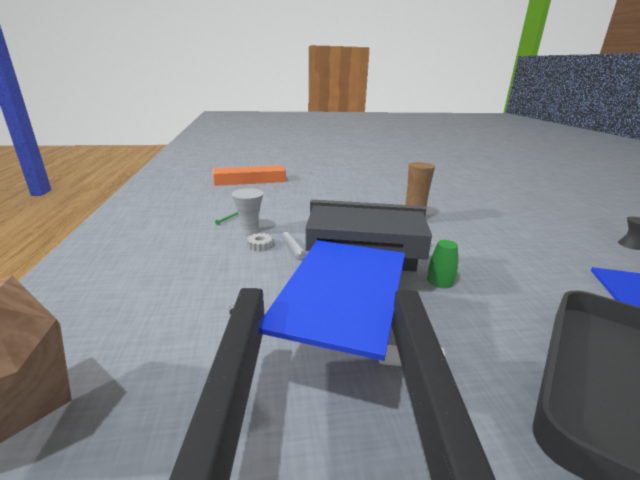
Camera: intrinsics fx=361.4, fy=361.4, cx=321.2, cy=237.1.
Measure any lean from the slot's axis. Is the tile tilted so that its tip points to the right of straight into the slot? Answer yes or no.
yes
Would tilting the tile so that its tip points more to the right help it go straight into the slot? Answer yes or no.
no
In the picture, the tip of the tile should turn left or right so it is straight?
left
